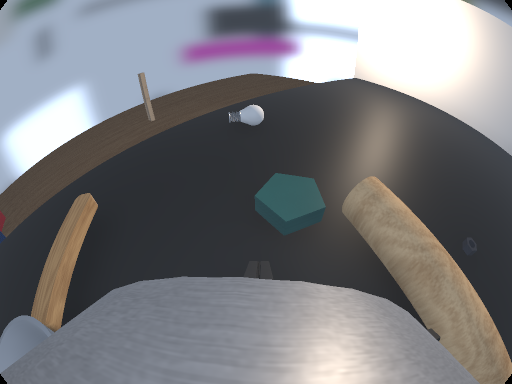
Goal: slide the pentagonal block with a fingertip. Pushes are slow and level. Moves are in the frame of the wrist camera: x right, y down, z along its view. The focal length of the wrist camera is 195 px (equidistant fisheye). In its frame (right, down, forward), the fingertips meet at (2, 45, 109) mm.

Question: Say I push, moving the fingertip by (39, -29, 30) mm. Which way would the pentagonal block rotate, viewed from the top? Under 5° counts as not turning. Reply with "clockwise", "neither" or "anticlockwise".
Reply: anticlockwise

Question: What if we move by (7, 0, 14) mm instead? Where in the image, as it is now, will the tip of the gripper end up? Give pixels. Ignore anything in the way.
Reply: (268, 261)

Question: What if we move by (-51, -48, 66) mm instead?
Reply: (202, 189)

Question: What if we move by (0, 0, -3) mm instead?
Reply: (259, 271)

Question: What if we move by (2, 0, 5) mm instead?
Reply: (261, 266)

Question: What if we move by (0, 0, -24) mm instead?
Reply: (259, 287)

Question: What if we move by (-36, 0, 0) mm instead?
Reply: (199, 266)
